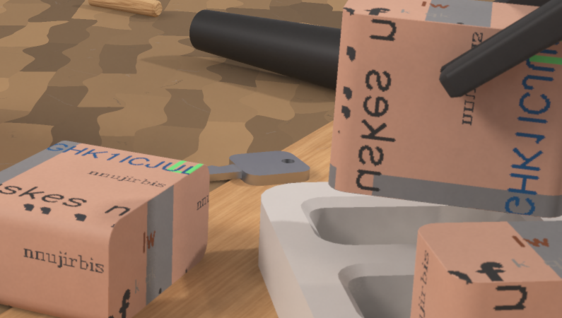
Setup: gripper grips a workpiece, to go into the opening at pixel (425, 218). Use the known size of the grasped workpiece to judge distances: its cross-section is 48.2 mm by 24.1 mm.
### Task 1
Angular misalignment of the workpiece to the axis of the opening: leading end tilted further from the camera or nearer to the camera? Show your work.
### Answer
Leading end at [446, 184]
30 mm back along its center line: [463, 46]
If it were straight, that would be at [459, 45]
The difference has a component of 0.8 px nearer to the camera
At about 1.05 px/mm, that's 0.8 / 1.05 = 0.8 mm
Its upper end leans asin(0.8 / 30) = 2° that way, so its leading end points further from the camera
Answer: Further
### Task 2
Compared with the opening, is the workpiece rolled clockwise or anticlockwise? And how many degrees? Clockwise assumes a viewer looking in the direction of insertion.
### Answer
Clockwise, 20 degrees
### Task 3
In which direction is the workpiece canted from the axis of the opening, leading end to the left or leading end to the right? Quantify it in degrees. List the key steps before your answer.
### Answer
Leading end at [446, 184]
30 mm back along its center line: [463, 46]
If it were straight, that would be at [459, 45]
The difference has a component of 3.6 px to the right
At about 4.99 px/mm, that's 3.6 / 4.99 = 0.7 mm
Its upper end leans asin(0.7 / 30) = 1° that way, so its leading end points to the left
Answer: Left, 1 degree
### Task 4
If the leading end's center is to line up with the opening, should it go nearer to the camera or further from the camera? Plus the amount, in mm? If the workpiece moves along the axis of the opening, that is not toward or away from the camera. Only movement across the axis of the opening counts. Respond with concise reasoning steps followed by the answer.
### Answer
Leading end at [446, 184], opening at [425, 218]
Gap along the axis ≈ 13.5 mm
Pushed straight in, it lands at [441, 244]
Its miss has a component of 24.4 px nearer to the camera
Scale that way ≈ 1.62 px/mm
Offset = 24.4 / 1.62 = 15.1 mm
Answer: Further, 15.1 mm
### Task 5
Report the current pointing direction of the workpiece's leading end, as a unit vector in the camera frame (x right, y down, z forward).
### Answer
[-0.06, 0.94, 0.33]
